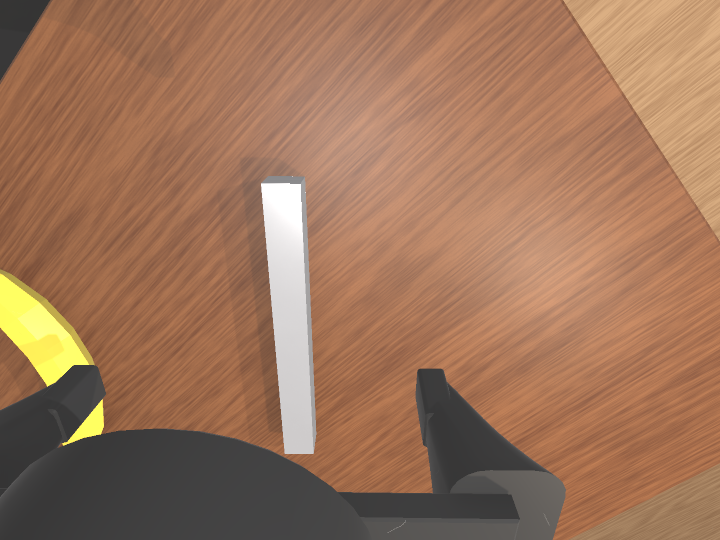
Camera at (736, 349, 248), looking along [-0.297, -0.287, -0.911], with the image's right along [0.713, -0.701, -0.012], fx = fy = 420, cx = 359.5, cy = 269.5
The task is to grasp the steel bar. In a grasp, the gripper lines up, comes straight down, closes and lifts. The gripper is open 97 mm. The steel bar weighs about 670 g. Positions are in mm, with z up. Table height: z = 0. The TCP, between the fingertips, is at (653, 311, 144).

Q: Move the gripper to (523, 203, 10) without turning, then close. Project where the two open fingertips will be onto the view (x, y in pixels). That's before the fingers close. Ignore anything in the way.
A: (236, 442) and (363, 443)

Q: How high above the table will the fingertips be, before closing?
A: 10 mm

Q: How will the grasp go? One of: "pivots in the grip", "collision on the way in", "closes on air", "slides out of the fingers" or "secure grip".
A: pivots in the grip

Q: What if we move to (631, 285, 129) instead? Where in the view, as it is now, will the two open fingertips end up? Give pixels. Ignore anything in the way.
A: (155, 426) and (413, 429)

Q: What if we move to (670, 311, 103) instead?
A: (186, 286) and (436, 288)

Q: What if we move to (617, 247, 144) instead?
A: (201, 531) and (457, 535)

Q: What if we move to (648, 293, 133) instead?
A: (160, 396) and (436, 399)

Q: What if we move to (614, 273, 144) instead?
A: (138, 501) and (404, 504)

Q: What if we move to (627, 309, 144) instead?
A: (66, 427) and (360, 430)

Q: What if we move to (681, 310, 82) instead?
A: (223, 250) and (450, 252)

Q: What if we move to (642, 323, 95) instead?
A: (131, 302) and (363, 304)
